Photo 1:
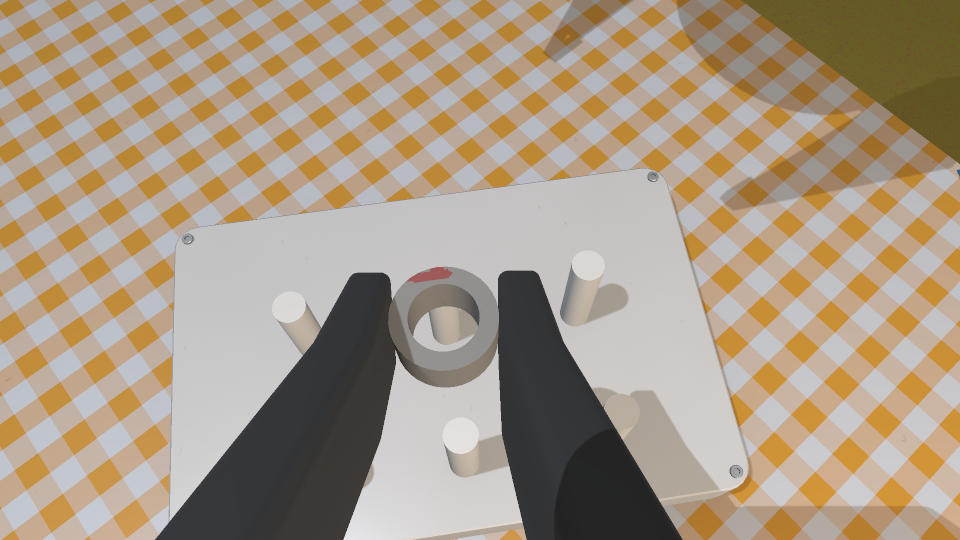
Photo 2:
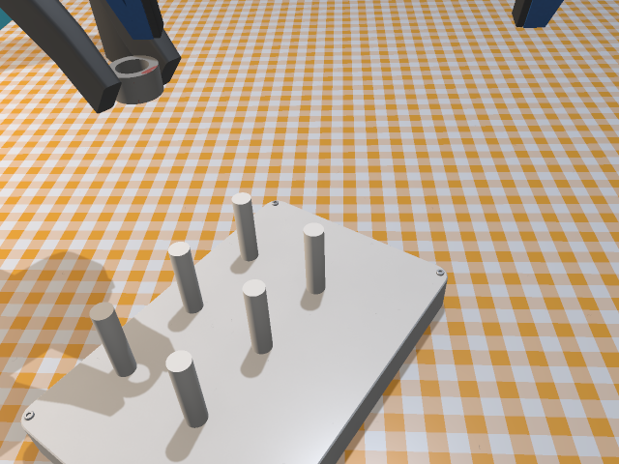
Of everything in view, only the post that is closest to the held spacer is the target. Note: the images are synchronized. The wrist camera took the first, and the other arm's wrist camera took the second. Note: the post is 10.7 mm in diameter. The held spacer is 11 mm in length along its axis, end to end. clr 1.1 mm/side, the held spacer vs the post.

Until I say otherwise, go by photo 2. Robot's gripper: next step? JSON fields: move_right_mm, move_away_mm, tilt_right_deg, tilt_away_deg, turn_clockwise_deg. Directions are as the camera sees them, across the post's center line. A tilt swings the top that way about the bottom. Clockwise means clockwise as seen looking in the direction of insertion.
{"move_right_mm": -0.3, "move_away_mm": 0.7, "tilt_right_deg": 0, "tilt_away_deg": 0, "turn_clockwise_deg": 0}
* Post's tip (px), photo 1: (460, 435)
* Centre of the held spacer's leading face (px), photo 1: (446, 337)
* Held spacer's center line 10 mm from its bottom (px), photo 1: (443, 319)
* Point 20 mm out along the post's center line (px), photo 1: (458, 419)
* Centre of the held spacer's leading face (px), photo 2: (139, 92)
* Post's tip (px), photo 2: (178, 248)
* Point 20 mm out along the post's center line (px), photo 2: (170, 218)
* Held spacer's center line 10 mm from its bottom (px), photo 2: (132, 68)
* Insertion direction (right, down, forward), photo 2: [0.04, 0.75, 0.66]
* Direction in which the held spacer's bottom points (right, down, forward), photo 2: [0.04, 0.75, 0.66]
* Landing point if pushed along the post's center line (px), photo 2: (179, 249)
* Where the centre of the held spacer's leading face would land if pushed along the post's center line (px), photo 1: (461, 432)
